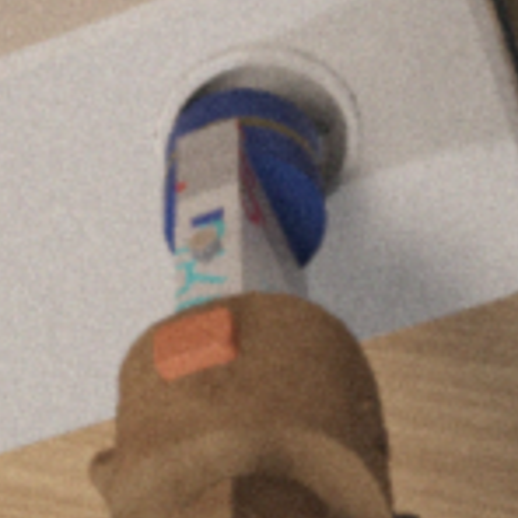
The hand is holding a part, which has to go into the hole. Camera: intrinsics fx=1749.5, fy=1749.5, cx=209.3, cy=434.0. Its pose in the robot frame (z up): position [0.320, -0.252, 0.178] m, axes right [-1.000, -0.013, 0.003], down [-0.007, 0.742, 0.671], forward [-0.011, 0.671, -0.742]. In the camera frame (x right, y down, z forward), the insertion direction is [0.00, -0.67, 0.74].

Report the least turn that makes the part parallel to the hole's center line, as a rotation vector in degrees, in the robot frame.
[0, 0, 0]

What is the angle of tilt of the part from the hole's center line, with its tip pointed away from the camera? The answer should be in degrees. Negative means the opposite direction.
0
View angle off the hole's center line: 33 deg
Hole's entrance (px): (259, 143)

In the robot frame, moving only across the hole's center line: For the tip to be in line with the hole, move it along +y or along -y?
-y
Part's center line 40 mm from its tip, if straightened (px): (250, 427)

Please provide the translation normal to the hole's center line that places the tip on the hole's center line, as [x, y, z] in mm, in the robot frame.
[-1.6, -0.7, 0.0]
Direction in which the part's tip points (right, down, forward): [0.00, -0.67, 0.74]

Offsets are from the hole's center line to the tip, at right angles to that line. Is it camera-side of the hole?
No.
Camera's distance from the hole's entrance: 17.3 cm
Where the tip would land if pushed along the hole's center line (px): (242, 149)

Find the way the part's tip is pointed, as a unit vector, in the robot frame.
[0.00, 0.00, -1.00]
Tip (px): (242, 152)
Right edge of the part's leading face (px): (316, 149)

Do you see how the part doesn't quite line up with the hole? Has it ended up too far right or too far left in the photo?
It's ended up too far left.

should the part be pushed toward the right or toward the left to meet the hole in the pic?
toward the right
